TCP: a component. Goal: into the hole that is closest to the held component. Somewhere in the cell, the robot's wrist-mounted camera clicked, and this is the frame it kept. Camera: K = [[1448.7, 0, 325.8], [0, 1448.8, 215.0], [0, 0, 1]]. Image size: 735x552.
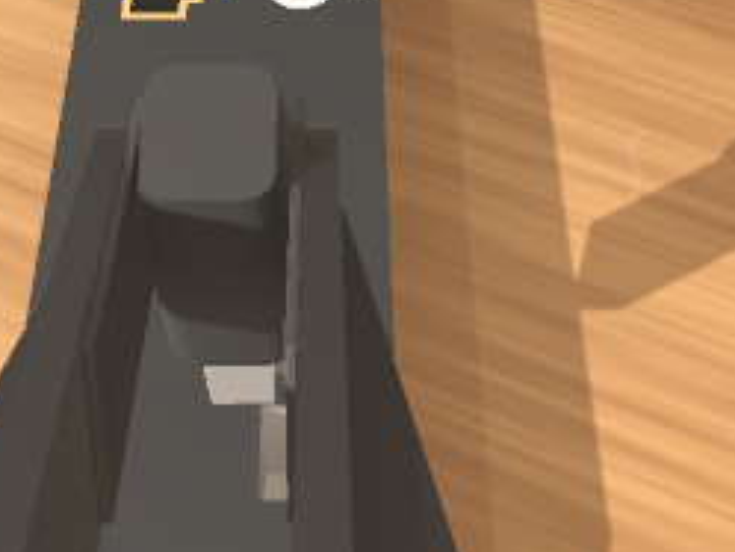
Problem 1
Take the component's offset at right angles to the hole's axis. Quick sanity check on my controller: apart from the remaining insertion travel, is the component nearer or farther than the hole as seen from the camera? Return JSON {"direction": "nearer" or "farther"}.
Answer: {"direction": "farther"}
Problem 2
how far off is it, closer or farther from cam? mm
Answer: farther, 4.5 mm
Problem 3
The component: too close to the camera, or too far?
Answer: Too far
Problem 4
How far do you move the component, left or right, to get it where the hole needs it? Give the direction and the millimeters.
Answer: 4.5 mm right
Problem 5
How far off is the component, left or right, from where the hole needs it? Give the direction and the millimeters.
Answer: 4.5 mm left
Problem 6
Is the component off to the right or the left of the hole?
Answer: It's off to the left.
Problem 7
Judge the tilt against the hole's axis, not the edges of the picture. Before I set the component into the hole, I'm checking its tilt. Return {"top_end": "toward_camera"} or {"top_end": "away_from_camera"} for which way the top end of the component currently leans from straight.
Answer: {"top_end": "toward_camera"}
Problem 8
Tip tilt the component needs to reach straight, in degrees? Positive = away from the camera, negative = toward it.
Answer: -14.6°
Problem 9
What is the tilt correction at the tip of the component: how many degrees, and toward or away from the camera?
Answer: 14.6° toward the camera
